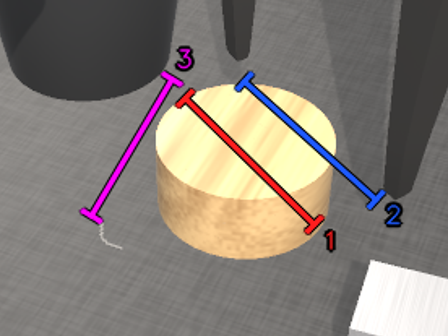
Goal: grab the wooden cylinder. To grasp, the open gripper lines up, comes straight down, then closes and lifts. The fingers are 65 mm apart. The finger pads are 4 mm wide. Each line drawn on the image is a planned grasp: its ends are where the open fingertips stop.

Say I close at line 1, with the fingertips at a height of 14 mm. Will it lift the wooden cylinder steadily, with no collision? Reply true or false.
true
